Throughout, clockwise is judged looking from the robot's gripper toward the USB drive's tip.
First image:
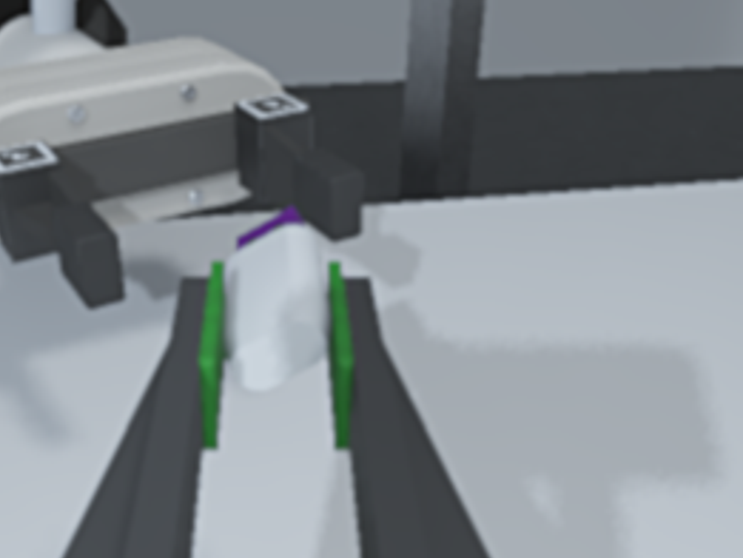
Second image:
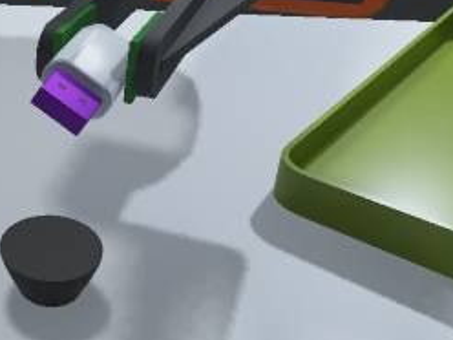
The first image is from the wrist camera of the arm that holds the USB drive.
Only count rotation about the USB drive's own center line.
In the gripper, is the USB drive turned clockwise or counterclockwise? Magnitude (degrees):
30° counterclockwise
